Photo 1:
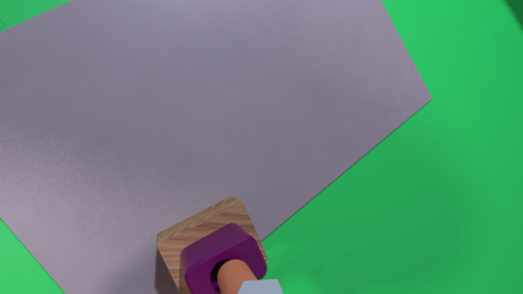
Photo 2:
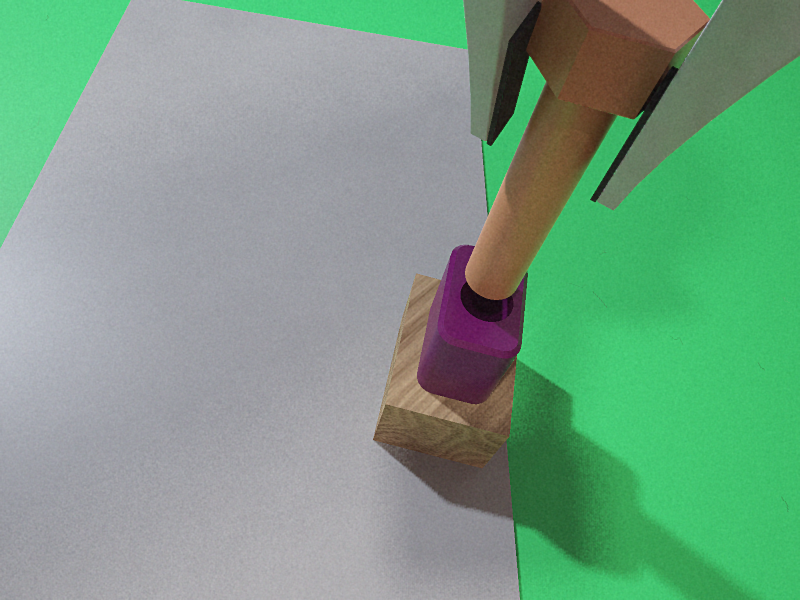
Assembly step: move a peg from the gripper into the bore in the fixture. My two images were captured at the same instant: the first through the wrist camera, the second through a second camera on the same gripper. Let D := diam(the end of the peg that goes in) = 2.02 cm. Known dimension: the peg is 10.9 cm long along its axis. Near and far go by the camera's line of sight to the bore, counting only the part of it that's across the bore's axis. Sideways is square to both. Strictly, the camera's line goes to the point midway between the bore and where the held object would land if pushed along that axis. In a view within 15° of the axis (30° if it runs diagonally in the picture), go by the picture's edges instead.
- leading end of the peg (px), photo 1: (234, 276)
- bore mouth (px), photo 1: (226, 275)
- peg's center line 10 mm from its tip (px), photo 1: (237, 283)
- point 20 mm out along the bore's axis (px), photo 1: (234, 289)
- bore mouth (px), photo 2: (487, 298)
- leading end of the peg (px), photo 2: (491, 276)
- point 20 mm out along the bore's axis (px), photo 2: (503, 266)
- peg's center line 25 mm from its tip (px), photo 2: (512, 234)
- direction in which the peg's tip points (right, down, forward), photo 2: [-0.15, 0.53, 0.83]
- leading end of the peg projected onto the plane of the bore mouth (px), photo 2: (484, 290)
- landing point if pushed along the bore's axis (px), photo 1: (230, 271)
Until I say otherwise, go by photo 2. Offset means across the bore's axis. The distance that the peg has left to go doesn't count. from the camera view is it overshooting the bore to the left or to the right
to the left
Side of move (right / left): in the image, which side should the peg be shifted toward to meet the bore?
Right
